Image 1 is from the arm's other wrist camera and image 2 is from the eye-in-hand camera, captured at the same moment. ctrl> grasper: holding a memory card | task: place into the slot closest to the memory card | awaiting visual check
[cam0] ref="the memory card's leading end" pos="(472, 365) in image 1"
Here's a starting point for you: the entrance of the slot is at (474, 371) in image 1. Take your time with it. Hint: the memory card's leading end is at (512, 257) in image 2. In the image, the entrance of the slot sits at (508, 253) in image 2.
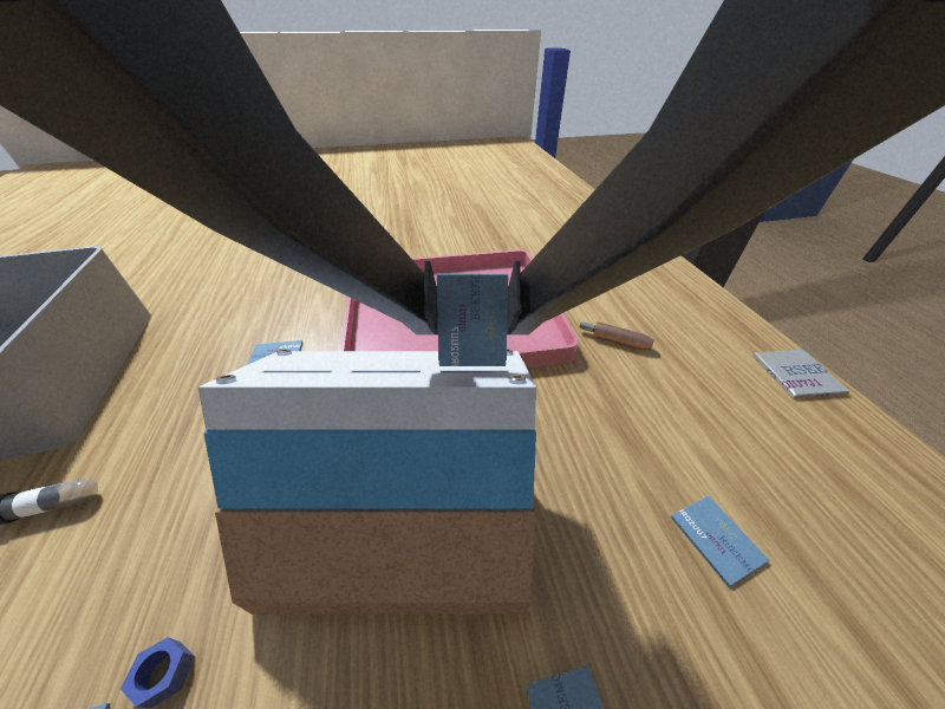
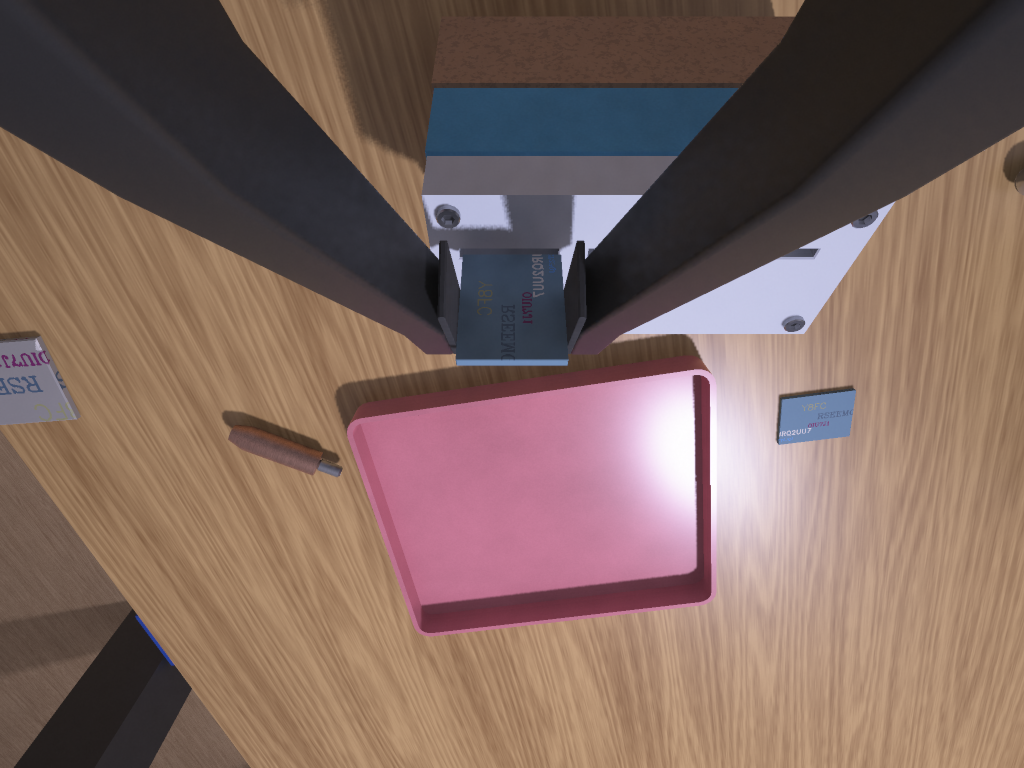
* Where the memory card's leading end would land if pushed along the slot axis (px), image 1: (472, 372)
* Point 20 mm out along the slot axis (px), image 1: (474, 316)
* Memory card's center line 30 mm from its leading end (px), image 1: (472, 279)
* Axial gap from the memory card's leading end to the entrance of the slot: 2.6 mm
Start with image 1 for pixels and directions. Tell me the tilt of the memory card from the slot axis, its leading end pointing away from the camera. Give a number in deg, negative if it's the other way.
0
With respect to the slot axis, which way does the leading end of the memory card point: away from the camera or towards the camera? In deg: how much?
0°
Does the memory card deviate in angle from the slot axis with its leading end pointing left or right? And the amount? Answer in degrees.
0°
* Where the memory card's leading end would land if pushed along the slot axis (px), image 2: (512, 249)
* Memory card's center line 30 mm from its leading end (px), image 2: (512, 355)
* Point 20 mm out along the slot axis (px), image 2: (508, 314)
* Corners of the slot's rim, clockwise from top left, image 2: (458, 249), (559, 249), (558, 258), (459, 258)
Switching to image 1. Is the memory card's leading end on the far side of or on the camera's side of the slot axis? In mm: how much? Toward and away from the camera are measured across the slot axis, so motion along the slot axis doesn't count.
Camera's side, 1.4 mm
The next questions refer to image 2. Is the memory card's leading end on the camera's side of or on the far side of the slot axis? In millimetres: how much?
Camera's side, 1.4 mm
